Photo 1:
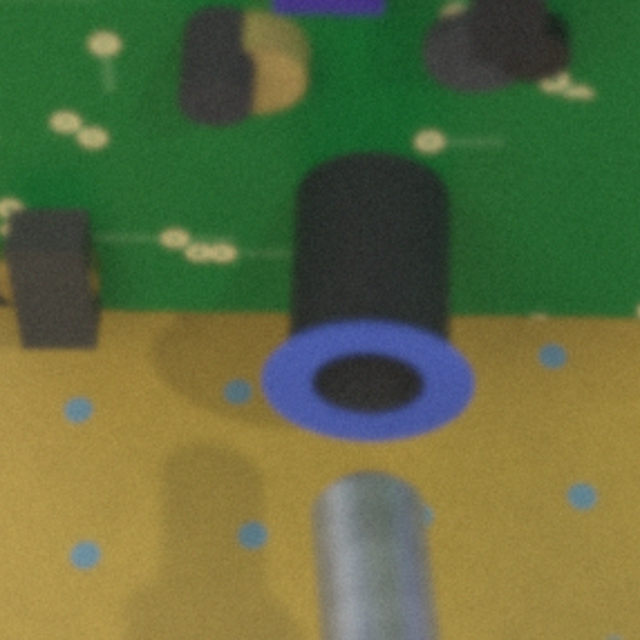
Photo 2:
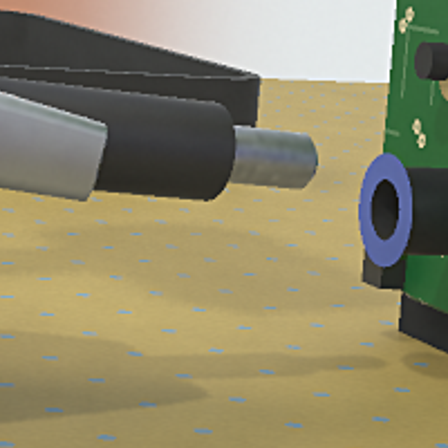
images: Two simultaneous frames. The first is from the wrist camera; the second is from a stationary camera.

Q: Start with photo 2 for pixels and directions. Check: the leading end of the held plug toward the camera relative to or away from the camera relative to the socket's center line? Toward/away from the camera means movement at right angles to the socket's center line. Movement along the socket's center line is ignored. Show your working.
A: Photo 2: tip at (307, 162), socket at (385, 209)
Photo 1: tip at (366, 494), socket at (368, 383)
Let g be the gap along the axis, d the offset away from photo 2's camera, and s the offset downward in photo 2
s ≈ -4.4 mm
In photo 2 it looks 7.7 mm out along the axis: 0.88 g + 0.47 d + 0.01 s = 7.7
In photo 1 it looks 0.0 mm across the axis (right is positive): -0.99 d + 0.16 s = 0.0
Solving: g = 9.2 mm, d = -0.7 mm
Final answer: Toward
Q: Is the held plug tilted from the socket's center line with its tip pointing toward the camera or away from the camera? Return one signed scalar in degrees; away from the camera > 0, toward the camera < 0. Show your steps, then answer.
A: Tip at (307, 162)
20 mm back along its center line: (127, 142)
If it were straight, that would be at (115, 154)
The difference has a component of 9.0 px toward the camera
At about 3.92 px/mm, that's 9.0 / 3.92 = 2.3 mm
Its back end leans asin(2.3 / 20) = 7° that way, so its tip points away from the camera
Final answer: +7
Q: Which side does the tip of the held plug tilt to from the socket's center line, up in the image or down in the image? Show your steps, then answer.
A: Tip at (307, 162)
20 mm back along its center line: (127, 142)
If it were straight, that would be at (115, 154)
The difference has a component of 12.0 px up in the image
At about 10.8 px/mm, that's 12.0 / 10.8 = 1.1 mm
Its back end leans asin(1.1 / 20) = 3° that way, so its tip points down in the image
Final answer: Down
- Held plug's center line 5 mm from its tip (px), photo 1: (375, 584)
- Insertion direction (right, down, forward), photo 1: [0.02, -0.69, 0.72]
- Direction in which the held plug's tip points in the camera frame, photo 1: [-0.08, -0.63, 0.77]
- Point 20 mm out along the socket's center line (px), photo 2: (200, 204)
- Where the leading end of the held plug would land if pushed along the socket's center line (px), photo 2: (390, 165)
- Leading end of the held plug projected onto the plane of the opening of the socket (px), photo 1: (370, 334)
